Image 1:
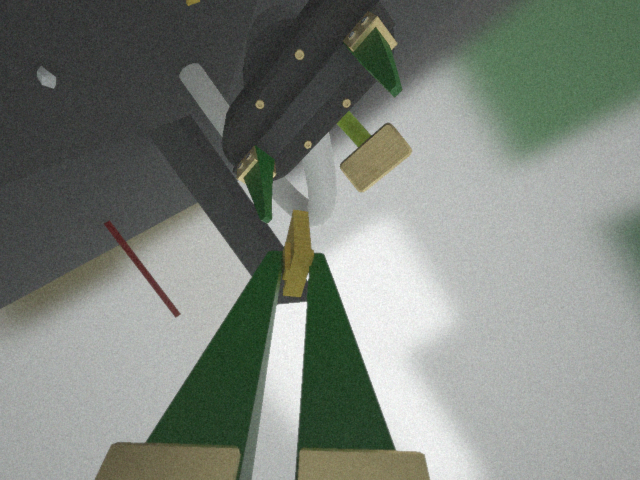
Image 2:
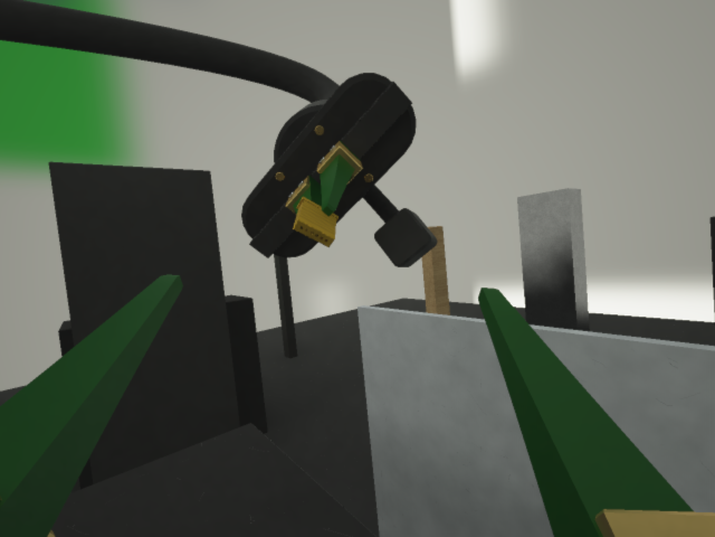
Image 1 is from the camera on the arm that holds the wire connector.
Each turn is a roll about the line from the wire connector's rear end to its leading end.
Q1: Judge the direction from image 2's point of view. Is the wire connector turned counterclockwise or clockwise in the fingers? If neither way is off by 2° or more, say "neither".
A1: counterclockwise
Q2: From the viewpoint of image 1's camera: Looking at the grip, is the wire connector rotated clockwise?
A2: yes
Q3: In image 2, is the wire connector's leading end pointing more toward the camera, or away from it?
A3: toward
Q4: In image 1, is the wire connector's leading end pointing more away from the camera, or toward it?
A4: away
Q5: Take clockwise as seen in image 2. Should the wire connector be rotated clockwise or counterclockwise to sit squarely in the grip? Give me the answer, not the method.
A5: clockwise
